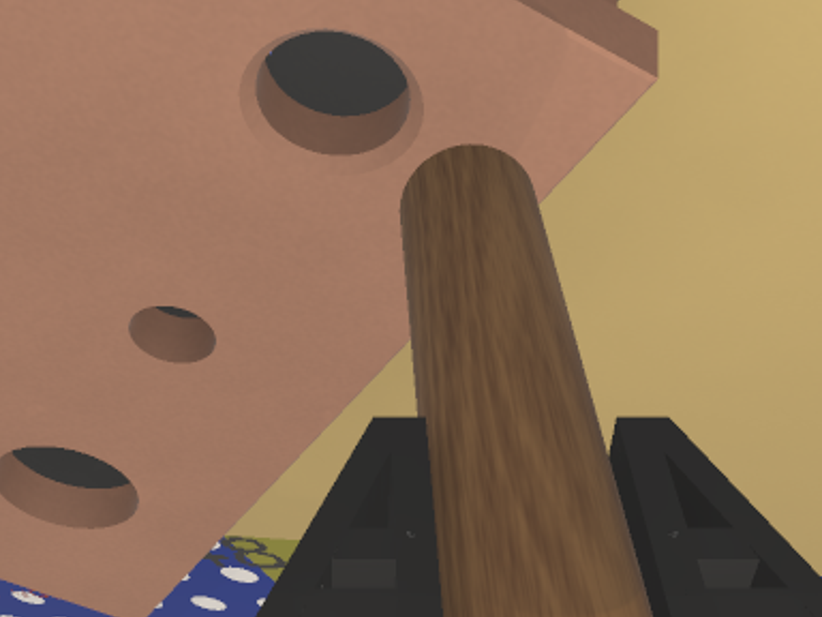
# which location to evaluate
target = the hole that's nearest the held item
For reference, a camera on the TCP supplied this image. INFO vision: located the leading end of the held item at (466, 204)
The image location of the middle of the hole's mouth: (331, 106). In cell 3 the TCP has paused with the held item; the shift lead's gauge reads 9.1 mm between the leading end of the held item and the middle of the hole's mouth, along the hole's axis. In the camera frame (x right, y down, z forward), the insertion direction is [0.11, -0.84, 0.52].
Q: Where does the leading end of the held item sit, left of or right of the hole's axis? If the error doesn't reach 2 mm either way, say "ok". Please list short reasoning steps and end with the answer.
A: Tip at (466, 204), hole at (331, 106)
Gap along the axis ≈ 9.1 mm
Pushed straight in, it lands at (472, 135)
Its miss has a component of 144.1 px right
Scale that way ≈ 10.53 px/mm
Offset = 144.1 / 10.53 = 13.7 mm
So: right

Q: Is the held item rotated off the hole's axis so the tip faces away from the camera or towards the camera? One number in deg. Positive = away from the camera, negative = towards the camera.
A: 21

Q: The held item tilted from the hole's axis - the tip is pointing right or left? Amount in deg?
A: left, 5 degrees

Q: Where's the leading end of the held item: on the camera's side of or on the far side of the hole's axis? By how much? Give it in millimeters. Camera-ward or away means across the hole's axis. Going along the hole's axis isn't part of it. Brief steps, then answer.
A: Tip at (466, 204), hole at (331, 106)
Gap along the axis ≈ 9.1 mm
Pushed straight in, it lands at (472, 135)
Its miss has a component of 11.8 px away from the camera
Scale that way ≈ 8.21 px/mm
Offset = 11.8 / 8.21 = 1.4 mm
So: far side, 1.4 mm
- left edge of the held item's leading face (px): (412, 199)
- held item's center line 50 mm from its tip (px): (526, 538)
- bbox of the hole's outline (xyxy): [253, 41, 408, 165]
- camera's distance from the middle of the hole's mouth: 13.6 cm
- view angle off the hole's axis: 42 degrees
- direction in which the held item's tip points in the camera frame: [0.00, -0.61, 0.80]
